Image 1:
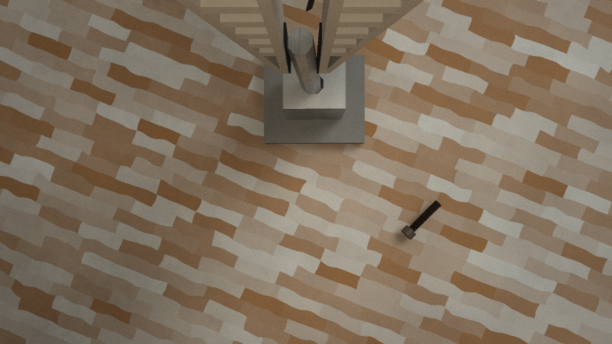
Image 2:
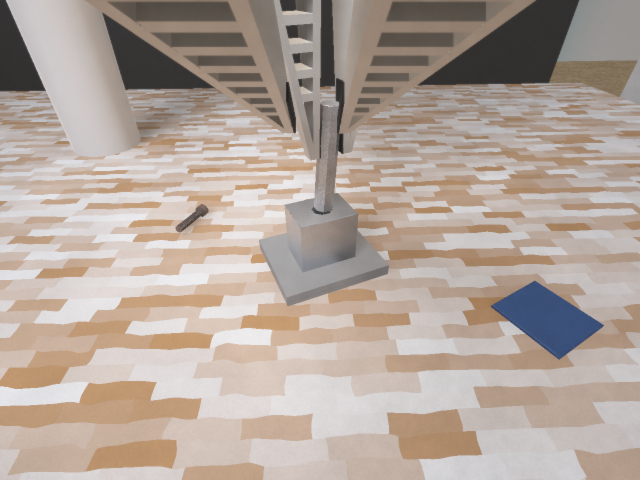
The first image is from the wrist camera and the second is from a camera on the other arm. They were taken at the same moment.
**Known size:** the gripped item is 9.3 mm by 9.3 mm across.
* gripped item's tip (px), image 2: [323, 207]
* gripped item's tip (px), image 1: [311, 84]
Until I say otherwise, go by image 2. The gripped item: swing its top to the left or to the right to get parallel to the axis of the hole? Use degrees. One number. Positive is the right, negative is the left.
-4
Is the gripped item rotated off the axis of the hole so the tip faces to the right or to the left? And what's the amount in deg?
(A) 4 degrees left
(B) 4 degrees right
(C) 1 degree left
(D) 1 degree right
A
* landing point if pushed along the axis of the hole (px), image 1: [311, 84]
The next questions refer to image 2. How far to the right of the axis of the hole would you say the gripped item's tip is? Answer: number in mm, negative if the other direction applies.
1
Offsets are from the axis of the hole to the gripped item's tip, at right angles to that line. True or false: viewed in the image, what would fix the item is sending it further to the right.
False
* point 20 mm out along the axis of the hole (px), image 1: [313, 71]
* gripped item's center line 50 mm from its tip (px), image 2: [330, 109]
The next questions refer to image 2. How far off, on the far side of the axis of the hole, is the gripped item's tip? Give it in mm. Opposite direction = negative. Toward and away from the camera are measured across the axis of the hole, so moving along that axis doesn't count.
1
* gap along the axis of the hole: 0 mm
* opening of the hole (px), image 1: [313, 83]
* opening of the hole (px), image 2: [321, 209]
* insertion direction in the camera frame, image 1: [0.02, 0.00, 1.00]
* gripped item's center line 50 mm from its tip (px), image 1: [300, 44]
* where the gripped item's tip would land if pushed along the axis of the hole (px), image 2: [323, 208]
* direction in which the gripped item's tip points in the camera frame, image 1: [0.09, 0.01, 1.00]
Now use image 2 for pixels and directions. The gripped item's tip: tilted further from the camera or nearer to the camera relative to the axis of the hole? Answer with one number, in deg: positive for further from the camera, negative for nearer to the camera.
-1
